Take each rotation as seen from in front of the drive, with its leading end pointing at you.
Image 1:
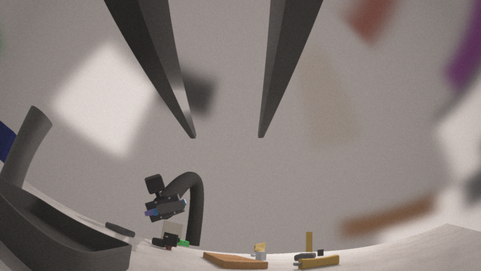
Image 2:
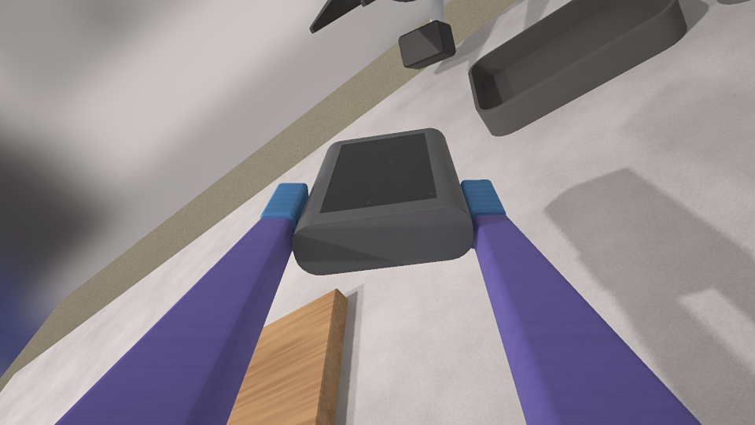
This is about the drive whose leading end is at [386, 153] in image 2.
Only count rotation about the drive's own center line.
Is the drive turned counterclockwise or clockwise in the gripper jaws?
clockwise
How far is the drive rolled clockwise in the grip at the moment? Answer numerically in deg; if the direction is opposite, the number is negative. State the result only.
7
